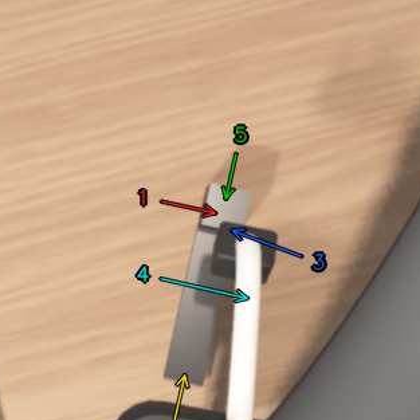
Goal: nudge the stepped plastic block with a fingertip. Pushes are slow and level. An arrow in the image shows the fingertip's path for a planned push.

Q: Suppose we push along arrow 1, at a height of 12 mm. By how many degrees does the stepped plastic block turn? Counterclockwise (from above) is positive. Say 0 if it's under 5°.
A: -17
